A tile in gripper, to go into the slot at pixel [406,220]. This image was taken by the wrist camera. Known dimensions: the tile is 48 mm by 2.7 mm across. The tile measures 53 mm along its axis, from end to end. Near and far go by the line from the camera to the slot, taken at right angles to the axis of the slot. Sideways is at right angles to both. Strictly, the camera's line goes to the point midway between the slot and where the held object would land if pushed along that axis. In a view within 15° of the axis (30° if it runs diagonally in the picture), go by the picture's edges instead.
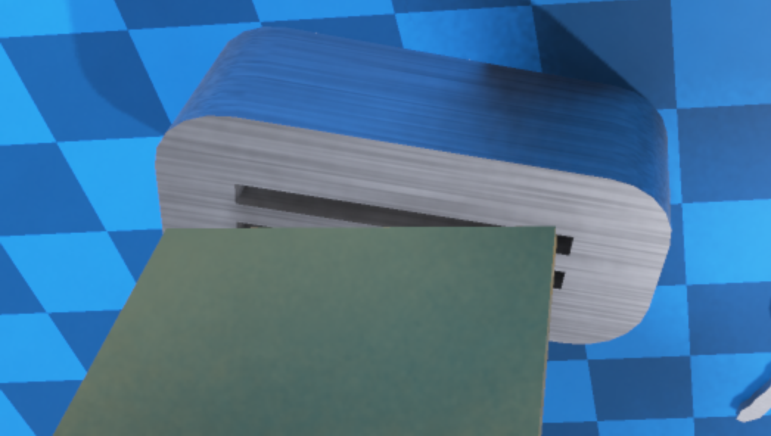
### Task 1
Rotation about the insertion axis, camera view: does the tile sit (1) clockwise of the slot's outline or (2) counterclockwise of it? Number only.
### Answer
2
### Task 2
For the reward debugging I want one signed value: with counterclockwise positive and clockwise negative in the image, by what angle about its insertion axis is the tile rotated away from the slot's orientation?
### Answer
12.2°
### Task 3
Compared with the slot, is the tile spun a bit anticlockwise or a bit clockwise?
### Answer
anticlockwise
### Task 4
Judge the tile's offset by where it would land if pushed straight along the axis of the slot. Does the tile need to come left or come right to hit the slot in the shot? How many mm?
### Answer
Right, 5 mm
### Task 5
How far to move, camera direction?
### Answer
12 mm away from the camera.
